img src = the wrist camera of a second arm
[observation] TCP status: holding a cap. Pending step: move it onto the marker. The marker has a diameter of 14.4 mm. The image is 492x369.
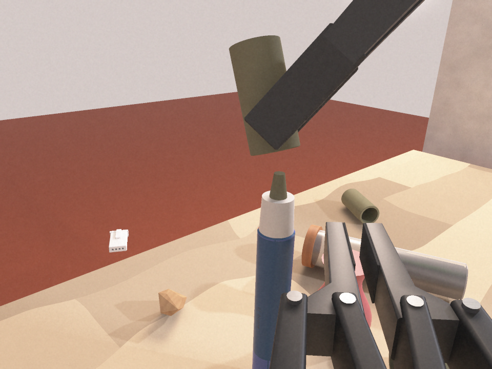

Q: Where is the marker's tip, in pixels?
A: (279, 173)
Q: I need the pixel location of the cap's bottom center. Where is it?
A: (275, 150)
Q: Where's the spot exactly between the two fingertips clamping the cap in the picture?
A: (267, 133)
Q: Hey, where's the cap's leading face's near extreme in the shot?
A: (273, 152)
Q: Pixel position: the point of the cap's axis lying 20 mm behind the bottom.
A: (265, 98)
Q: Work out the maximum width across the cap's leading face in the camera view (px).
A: 51
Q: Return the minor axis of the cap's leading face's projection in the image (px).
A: 2
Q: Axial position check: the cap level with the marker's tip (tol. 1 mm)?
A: no
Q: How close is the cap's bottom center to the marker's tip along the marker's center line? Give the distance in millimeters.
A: 9.2 mm
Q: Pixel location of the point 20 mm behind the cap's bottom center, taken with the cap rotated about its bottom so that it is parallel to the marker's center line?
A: (278, 97)
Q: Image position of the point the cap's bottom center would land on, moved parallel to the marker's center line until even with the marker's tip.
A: (274, 173)
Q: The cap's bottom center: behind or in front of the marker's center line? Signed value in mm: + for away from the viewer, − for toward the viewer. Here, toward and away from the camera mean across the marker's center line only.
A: -0.6
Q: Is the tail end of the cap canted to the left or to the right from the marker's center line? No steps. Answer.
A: left
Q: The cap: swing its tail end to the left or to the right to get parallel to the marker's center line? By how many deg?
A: 14.2 degrees right
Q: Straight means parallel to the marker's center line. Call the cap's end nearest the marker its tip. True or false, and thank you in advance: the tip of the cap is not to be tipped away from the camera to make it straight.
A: False
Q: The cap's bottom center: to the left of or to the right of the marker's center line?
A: left
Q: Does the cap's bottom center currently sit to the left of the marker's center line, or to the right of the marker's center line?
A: left
